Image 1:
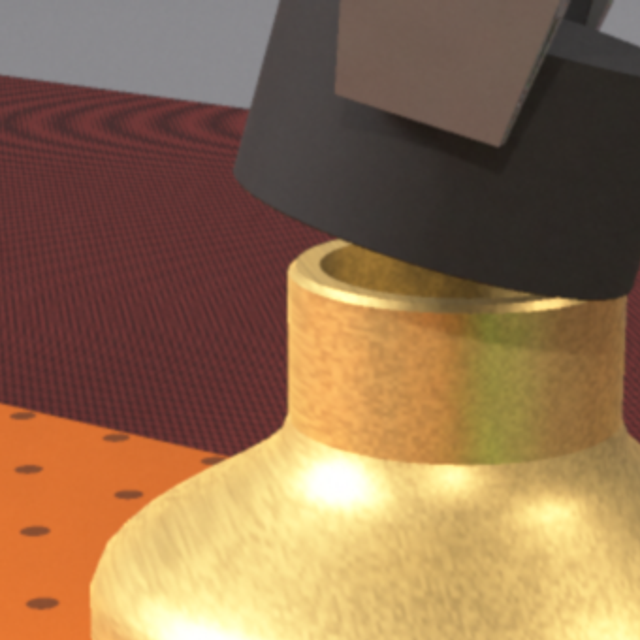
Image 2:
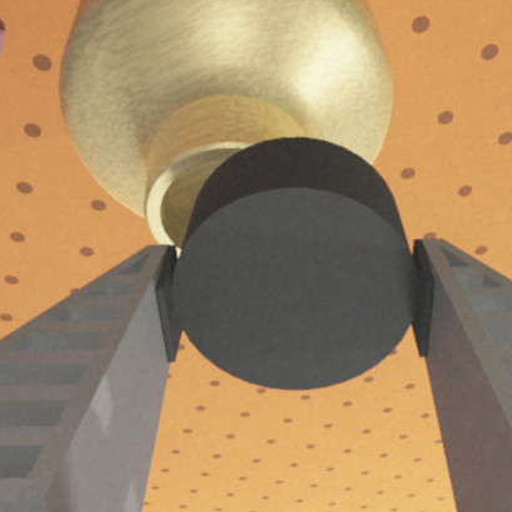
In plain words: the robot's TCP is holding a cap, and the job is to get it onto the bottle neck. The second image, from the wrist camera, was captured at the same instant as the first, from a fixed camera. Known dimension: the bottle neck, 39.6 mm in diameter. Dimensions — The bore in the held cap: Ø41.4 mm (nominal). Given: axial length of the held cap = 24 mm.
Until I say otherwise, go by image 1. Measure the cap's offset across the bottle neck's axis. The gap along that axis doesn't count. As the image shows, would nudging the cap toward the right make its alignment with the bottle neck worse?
No
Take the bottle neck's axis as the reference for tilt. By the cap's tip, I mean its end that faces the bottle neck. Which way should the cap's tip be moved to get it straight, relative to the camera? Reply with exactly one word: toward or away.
away
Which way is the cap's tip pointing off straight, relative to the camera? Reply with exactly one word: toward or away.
toward
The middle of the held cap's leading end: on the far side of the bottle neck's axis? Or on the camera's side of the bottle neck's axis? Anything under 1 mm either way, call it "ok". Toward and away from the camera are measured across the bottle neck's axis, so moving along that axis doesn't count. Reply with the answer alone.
Camera's side
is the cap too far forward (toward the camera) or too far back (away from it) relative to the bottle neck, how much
too far forward, 13.3 mm
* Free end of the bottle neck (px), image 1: x=457, y=264
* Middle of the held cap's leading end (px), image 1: x=433, y=229
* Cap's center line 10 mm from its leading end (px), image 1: x=459, y=142
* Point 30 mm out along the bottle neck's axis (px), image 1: x=462, y=5
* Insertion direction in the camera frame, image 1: [-0.02, 0.95, 0.30]
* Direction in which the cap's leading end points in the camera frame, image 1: [-0.28, 0.92, 0.26]
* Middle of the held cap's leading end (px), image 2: x=295, y=236
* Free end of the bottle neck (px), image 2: x=232, y=216
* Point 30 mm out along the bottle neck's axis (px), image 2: x=235, y=321
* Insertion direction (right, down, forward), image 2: [-0.08, -0.74, 0.67]
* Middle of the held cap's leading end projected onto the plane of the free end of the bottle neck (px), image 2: x=293, y=214
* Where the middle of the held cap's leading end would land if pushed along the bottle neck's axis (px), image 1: x=432, y=292
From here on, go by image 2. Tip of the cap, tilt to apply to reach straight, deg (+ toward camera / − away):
15°
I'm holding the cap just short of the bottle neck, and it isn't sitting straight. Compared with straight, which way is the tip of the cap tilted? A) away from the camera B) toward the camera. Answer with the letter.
A
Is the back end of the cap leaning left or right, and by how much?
Left, 4°
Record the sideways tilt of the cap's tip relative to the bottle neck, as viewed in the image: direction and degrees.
Right, 4°
